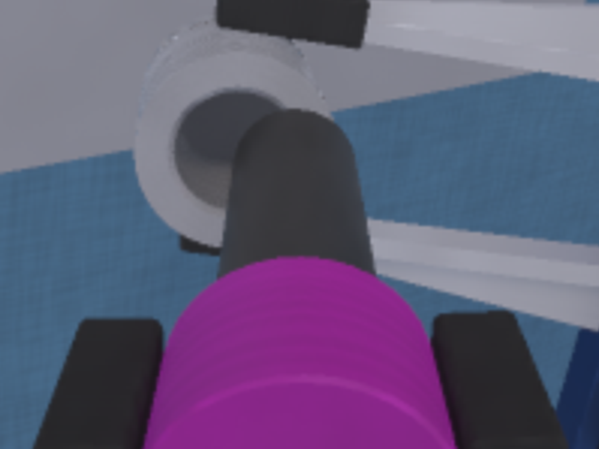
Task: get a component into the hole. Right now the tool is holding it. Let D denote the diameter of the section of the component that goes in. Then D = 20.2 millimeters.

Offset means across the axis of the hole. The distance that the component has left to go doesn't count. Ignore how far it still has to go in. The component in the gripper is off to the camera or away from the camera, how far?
Away from the camera, 3.6 mm.

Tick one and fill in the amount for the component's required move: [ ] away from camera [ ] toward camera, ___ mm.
Toward camera, 3.6 mm

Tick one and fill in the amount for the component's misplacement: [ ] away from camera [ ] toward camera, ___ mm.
Away from camera, 3.6 mm

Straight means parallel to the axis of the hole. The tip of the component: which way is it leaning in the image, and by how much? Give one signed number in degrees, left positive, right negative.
-5°

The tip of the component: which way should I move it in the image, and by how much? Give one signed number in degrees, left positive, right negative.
5°

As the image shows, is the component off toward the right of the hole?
Yes
